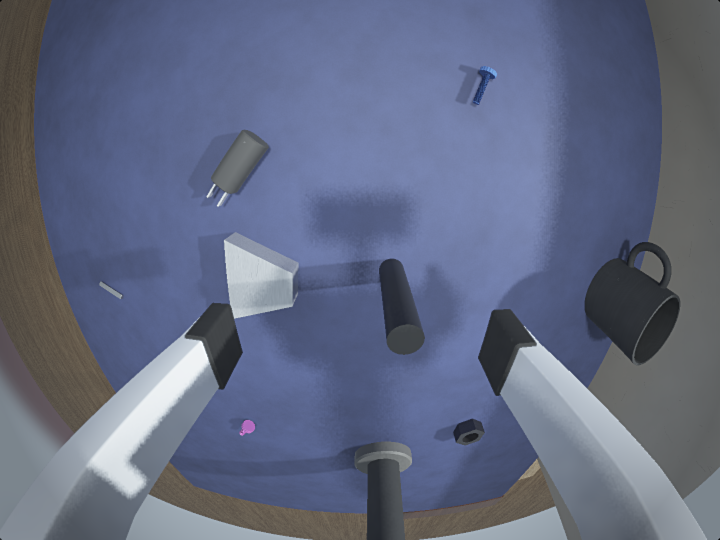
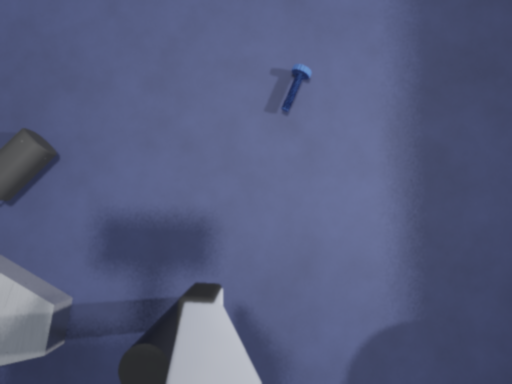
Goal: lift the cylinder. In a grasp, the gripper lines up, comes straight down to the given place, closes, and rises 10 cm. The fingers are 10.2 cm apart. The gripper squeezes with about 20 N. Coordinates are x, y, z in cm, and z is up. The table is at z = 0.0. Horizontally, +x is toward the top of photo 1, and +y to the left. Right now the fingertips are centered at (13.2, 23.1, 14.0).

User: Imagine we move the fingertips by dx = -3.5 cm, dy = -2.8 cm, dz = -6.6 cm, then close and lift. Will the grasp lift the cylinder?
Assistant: Yes.
